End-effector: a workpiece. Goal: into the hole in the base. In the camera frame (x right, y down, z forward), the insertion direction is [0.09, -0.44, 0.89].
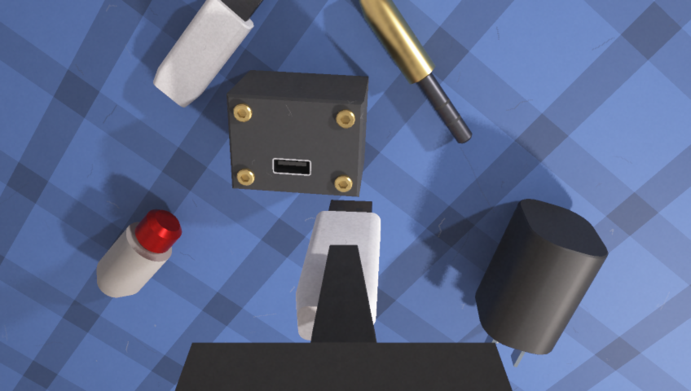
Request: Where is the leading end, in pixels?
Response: (351, 207)

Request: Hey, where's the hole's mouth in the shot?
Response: (291, 166)

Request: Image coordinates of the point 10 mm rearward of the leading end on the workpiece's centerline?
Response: (348, 224)

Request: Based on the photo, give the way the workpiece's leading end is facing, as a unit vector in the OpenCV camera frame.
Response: [0.09, -0.45, 0.89]

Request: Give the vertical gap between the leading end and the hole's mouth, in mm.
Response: 29.7

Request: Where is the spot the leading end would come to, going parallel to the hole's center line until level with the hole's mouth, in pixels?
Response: (358, 167)

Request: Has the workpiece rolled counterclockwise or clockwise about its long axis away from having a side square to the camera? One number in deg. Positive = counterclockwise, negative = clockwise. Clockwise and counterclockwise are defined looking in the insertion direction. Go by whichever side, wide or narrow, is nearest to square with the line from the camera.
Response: 8

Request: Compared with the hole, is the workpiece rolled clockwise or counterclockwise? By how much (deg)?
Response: 2° counterclockwise

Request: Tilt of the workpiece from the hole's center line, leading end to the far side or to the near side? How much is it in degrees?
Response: 1° to the near side

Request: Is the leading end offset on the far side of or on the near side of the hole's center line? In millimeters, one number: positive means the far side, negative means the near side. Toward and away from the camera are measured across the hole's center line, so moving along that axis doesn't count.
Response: -7.1

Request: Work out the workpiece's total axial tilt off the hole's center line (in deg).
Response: 1
